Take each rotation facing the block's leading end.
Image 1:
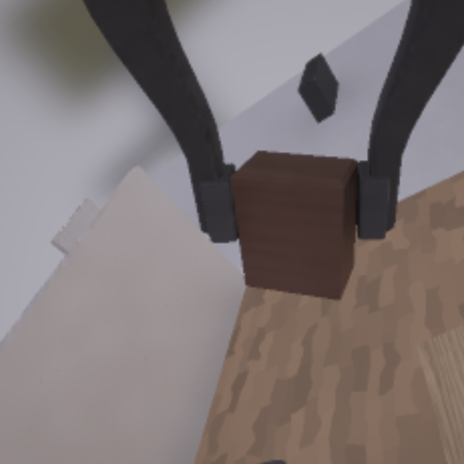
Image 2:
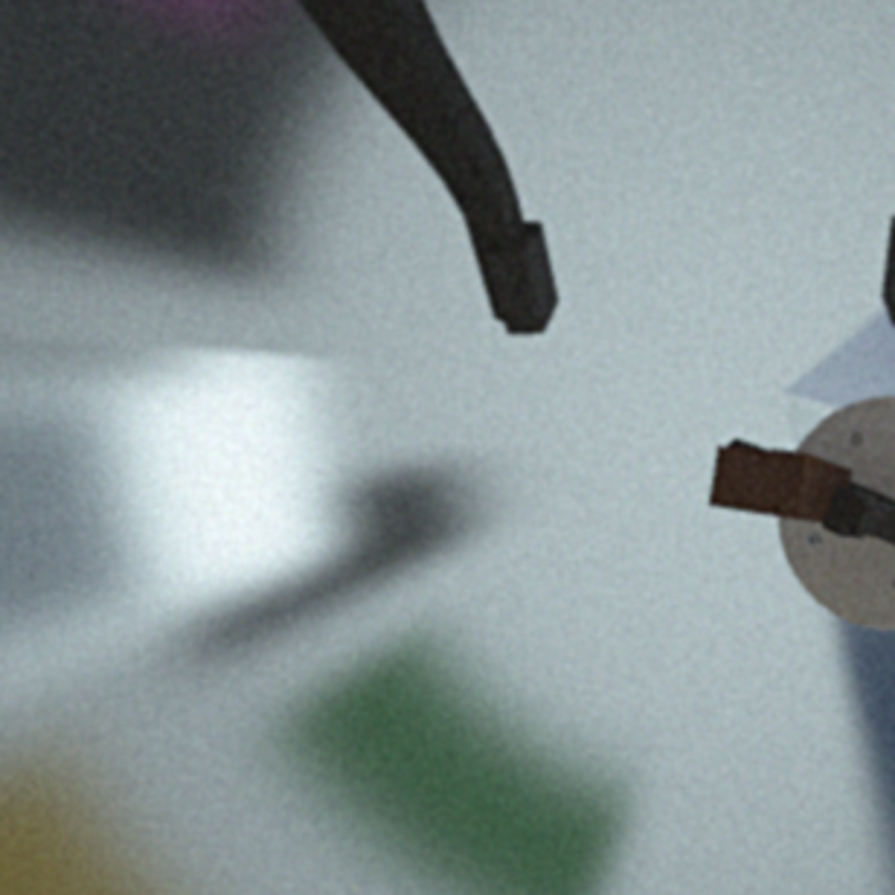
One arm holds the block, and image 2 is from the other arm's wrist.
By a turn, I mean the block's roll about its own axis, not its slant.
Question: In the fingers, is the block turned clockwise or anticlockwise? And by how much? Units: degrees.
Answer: Anticlockwise, 16°
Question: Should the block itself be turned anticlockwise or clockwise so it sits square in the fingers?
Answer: Clockwise
